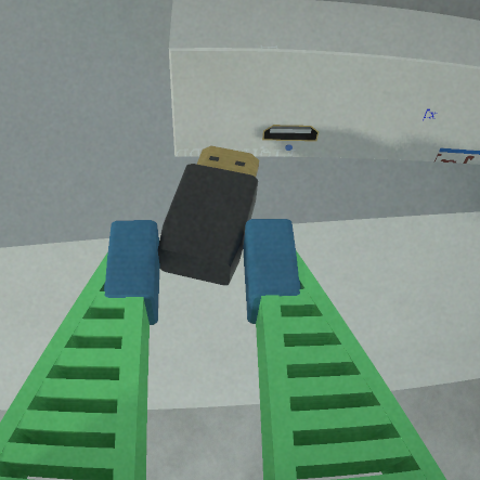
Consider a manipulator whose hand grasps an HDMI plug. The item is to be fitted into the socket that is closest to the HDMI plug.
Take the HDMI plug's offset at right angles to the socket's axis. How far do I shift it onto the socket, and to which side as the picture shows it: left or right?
15.9 mm to the right
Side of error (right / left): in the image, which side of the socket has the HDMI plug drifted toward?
Left
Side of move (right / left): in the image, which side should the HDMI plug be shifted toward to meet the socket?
Right
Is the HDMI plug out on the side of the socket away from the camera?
No
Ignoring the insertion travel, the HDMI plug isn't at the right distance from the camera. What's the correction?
Move it farther from the camera.
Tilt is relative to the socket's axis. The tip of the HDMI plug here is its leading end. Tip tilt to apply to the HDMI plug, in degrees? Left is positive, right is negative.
+15.5°
